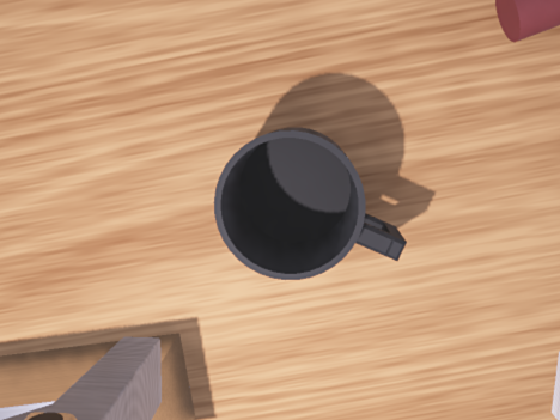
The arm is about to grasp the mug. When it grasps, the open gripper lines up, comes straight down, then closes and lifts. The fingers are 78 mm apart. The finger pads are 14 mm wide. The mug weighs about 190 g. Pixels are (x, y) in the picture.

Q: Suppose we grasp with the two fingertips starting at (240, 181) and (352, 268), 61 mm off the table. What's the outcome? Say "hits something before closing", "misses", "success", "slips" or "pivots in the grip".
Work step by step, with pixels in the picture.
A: Way in: a finger hits the mug at (217, 186).
Answer: hits something before closing
